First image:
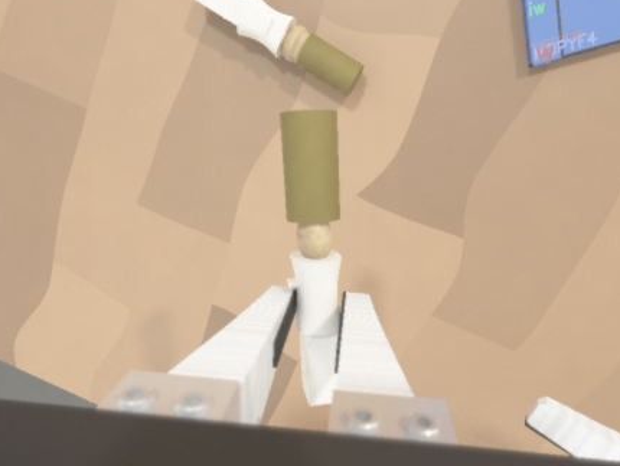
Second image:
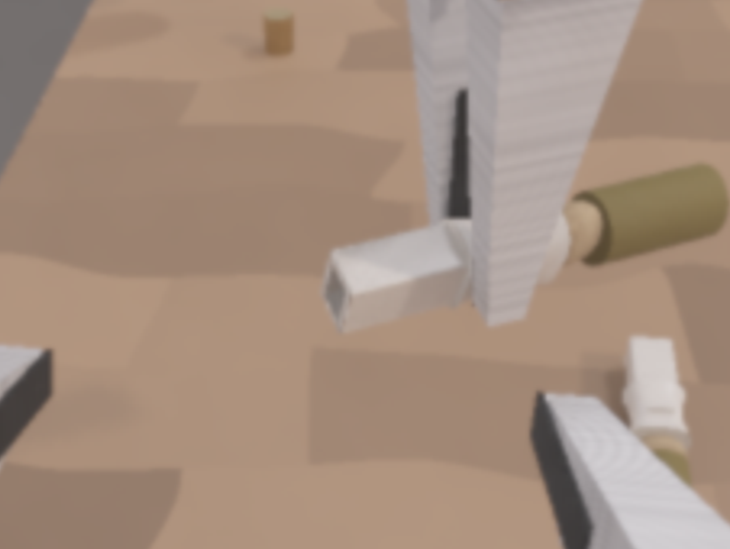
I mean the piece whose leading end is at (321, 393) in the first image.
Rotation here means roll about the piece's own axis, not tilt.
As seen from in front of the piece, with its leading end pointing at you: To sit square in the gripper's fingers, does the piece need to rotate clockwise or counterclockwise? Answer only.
counterclockwise
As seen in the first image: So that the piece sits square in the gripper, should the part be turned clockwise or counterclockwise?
clockwise
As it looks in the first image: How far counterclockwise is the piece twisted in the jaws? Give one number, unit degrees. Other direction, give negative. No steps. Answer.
16
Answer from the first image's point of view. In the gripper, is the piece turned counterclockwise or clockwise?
counterclockwise
